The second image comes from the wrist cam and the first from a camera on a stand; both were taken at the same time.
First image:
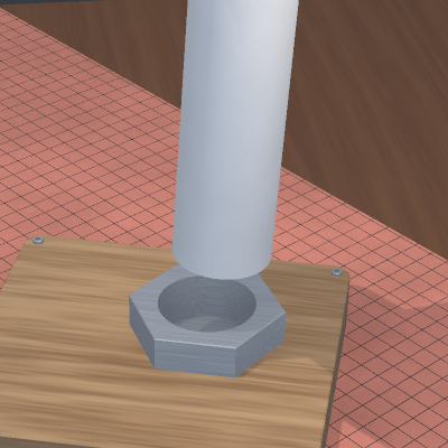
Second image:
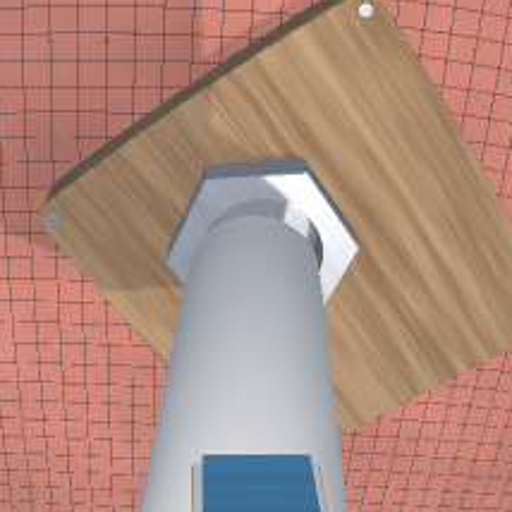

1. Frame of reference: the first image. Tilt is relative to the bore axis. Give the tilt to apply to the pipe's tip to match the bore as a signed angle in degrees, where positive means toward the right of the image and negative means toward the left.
+3°
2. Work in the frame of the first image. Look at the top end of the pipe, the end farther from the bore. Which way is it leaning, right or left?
Right
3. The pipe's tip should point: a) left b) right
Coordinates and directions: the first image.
b
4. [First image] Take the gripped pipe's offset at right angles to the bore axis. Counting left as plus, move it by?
5.1 mm
